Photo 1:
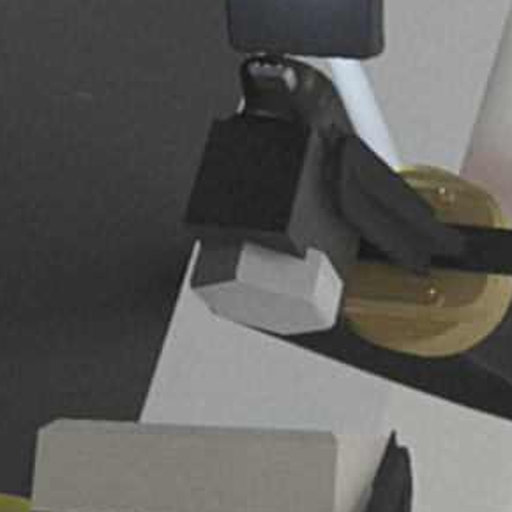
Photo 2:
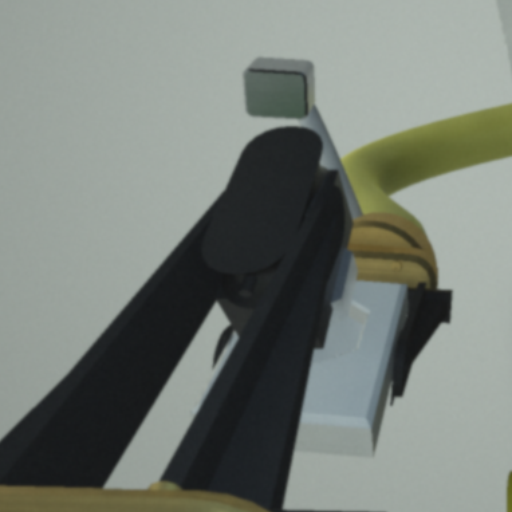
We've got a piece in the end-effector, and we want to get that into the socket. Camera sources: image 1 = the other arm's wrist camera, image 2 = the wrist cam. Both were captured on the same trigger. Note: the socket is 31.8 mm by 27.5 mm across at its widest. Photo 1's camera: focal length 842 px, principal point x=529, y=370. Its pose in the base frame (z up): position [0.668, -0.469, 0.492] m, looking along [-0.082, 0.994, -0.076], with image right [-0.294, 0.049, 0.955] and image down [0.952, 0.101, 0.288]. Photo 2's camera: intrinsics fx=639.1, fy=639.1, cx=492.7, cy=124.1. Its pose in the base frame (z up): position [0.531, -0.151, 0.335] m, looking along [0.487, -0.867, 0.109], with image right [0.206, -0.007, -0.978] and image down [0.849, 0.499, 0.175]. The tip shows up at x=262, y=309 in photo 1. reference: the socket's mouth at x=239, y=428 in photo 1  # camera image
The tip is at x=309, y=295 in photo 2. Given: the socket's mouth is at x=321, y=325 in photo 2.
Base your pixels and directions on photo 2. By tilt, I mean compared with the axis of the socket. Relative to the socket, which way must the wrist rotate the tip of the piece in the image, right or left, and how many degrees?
Left, 8 degrees

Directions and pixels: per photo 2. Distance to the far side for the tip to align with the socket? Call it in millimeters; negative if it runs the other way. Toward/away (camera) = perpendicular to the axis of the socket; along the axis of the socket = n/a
12.1

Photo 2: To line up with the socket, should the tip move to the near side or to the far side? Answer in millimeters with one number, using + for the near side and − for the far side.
-12.1

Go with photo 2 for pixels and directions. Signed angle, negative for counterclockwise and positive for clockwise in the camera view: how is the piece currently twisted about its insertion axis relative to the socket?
-2°

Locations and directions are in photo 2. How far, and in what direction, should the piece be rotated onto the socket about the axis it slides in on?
2 degrees clockwise

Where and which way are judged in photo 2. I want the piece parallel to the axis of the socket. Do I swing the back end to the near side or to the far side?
Far side

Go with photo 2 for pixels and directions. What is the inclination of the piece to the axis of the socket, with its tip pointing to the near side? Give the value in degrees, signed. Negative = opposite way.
-11
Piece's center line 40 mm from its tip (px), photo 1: x=301, y=151
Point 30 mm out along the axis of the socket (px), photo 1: x=250, y=280
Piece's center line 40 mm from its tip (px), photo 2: x=274, y=210
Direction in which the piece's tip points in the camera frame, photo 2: [0.03, 0.73, 0.68]
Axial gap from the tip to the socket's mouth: 26.2 mm
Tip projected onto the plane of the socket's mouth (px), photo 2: x=317, y=355
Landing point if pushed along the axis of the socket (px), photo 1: x=253, y=430
